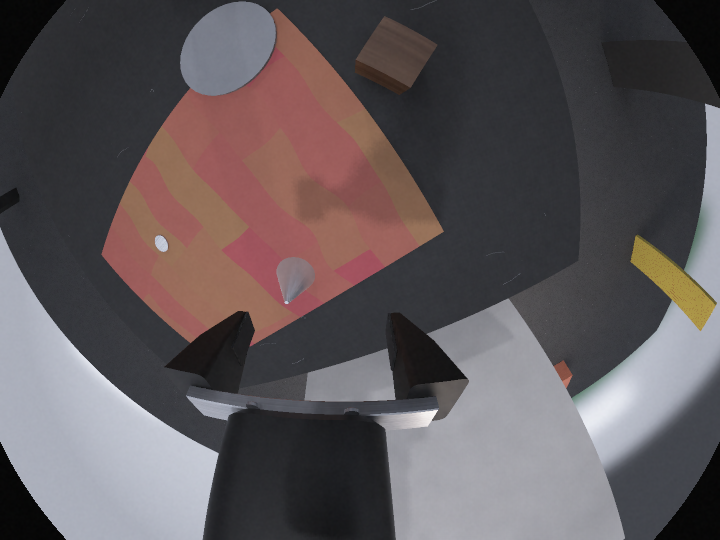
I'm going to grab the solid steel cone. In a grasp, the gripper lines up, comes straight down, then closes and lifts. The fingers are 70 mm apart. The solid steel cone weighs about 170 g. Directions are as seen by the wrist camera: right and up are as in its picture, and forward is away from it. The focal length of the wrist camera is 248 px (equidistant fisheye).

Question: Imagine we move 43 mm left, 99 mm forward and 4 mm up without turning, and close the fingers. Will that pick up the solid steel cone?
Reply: Yes.
